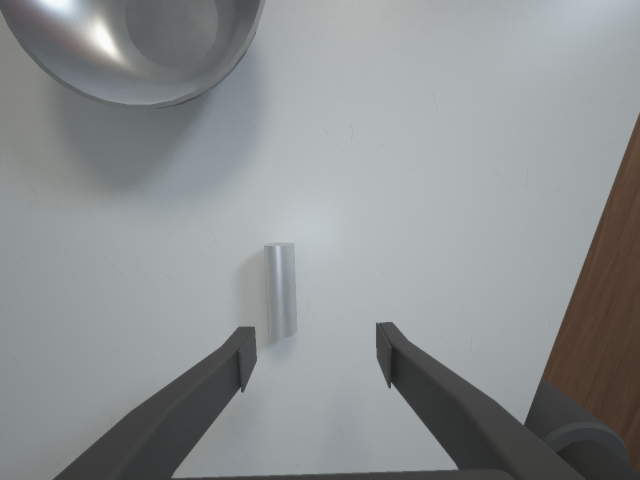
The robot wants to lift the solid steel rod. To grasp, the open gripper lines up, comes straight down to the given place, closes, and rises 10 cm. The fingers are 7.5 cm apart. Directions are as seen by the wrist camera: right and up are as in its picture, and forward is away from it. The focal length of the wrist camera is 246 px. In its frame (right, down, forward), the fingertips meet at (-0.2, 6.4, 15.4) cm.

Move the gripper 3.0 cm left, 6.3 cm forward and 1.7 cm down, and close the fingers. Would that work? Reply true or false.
true

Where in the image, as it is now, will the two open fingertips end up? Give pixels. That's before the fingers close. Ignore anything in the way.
(240, 332) and (325, 330)

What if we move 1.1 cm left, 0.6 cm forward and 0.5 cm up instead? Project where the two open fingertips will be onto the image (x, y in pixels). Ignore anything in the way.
(240, 332) and (356, 329)

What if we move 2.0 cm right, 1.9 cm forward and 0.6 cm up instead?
(290, 324) and (397, 321)

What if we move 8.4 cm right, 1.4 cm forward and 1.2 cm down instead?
(384, 352) and (494, 349)

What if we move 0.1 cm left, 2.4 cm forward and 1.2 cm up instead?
(263, 313) and (367, 310)
